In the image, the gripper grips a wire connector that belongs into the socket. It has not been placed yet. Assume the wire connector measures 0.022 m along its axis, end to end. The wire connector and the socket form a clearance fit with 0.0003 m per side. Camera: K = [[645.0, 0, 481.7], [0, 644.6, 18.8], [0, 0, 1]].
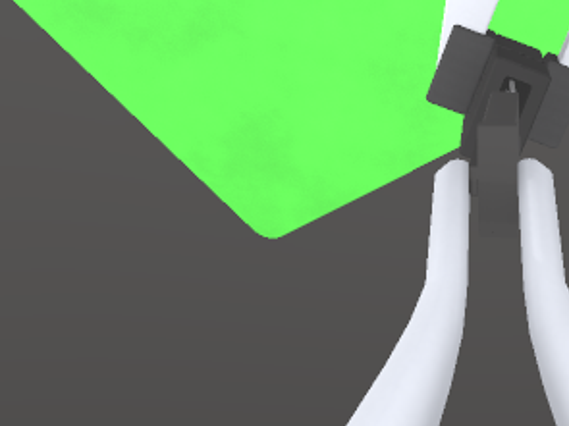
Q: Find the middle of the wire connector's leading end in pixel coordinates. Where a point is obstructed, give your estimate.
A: [505, 131]

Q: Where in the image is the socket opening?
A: [504, 116]

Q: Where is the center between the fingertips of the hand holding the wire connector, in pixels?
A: [493, 168]

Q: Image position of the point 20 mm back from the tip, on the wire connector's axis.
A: [498, 176]

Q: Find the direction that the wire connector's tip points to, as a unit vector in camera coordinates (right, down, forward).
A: [0.08, -0.12, 0.99]

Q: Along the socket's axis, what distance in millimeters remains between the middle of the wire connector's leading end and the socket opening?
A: 8 mm

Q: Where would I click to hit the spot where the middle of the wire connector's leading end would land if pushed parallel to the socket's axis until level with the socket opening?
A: [504, 116]

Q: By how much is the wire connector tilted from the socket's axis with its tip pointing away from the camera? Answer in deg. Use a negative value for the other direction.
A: 2

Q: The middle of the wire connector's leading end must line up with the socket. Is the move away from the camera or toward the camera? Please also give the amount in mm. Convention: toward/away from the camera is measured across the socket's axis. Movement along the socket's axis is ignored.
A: 0 mm

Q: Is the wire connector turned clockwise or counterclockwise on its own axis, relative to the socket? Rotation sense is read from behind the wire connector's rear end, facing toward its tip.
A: counterclockwise

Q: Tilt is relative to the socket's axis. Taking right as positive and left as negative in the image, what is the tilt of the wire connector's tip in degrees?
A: 4°

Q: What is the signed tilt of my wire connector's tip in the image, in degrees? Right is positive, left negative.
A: 4°
